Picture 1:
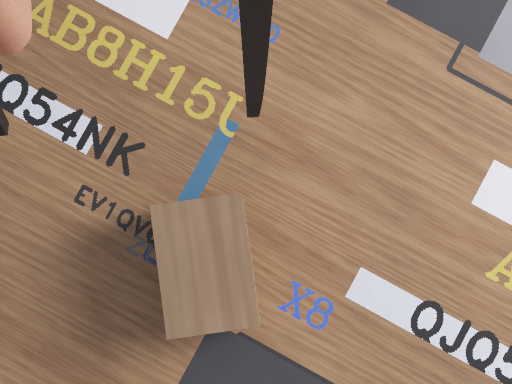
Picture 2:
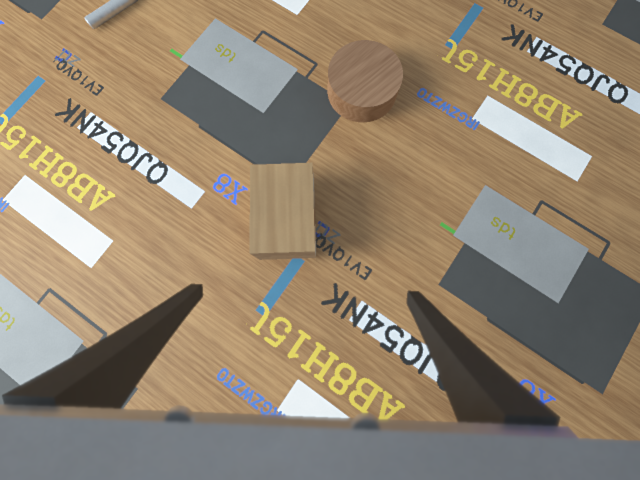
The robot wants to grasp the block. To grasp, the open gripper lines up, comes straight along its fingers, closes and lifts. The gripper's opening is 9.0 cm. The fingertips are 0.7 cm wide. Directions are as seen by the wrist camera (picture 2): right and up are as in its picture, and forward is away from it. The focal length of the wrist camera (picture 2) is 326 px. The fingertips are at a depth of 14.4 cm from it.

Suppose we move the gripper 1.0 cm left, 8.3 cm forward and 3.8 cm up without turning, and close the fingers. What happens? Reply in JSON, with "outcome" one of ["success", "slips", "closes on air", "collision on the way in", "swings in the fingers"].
{"outcome": "success"}

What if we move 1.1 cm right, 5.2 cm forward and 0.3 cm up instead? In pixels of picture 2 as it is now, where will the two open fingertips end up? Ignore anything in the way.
[252, 271] and [402, 276]

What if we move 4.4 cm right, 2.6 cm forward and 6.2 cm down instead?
[305, 401] and [479, 408]
